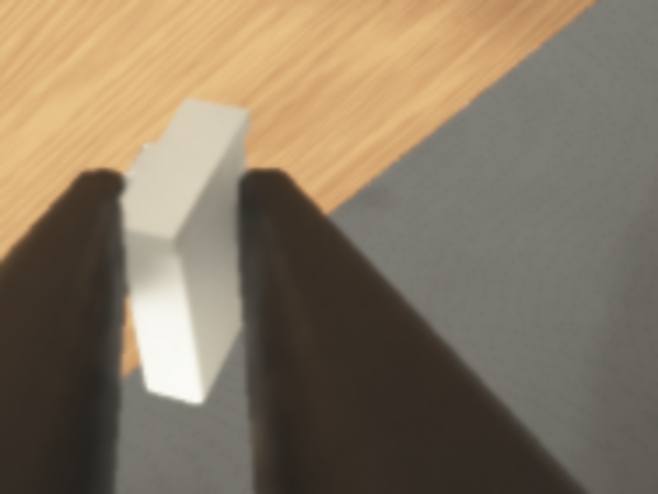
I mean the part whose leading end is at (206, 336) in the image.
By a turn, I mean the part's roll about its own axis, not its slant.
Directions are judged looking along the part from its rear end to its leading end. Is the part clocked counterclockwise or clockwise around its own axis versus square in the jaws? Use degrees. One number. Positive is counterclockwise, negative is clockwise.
-23.7
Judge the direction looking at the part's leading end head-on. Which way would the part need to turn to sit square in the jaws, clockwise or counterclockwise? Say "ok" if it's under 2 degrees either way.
Clockwise
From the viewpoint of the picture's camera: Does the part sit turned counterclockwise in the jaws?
No
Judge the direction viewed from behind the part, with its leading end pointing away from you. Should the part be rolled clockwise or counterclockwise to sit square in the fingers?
Counterclockwise
